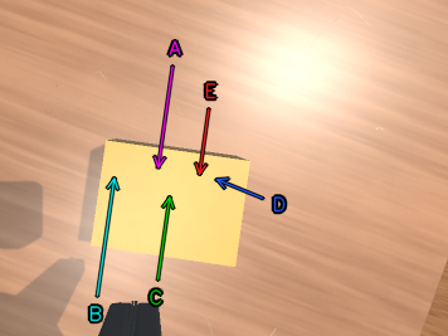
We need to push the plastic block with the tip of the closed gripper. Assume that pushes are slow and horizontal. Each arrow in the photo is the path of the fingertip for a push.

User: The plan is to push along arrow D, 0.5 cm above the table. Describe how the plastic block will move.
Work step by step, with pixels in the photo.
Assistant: The push goes from (262, 198) to (217, 179).
In the photo, it goes mostly left.
The center of mass is at (170, 196).
The push's line passes above the center of mass.
Pushing left, above the center of mass, turns it counterclockwise.
Answer: It slides, and turns counterclockwise by about 5° (seen from above).
